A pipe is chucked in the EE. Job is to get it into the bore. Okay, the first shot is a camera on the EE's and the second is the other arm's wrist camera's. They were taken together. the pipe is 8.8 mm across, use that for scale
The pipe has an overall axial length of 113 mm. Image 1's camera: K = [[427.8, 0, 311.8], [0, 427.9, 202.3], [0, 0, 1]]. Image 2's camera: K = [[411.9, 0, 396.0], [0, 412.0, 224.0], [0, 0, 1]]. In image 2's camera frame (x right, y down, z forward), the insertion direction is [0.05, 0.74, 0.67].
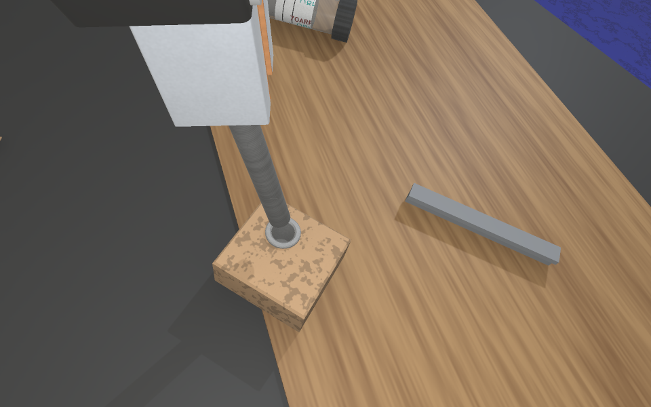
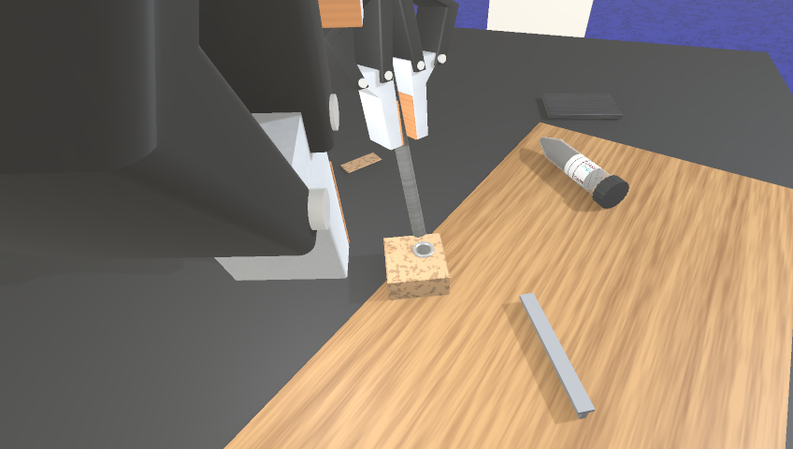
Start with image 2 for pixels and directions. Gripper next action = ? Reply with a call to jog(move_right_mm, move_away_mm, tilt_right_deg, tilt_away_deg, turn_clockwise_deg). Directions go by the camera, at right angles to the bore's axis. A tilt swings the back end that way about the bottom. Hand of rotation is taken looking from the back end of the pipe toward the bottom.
jog(2.7, -1.0, 9, -11, 0)
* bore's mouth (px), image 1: (283, 231)
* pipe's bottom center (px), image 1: (279, 218)
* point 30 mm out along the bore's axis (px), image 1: (289, 192)
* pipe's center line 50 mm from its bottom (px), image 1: (248, 135)
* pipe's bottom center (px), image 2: (419, 233)
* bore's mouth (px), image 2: (423, 248)
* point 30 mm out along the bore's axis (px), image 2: (423, 216)
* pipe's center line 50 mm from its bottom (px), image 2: (405, 167)
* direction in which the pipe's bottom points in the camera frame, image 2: [0.20, 0.85, 0.49]
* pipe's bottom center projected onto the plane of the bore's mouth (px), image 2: (419, 247)
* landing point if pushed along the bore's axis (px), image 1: (277, 234)
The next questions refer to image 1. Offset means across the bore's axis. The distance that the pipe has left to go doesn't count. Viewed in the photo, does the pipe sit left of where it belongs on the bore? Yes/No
Yes
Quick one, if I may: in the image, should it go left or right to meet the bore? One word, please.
right
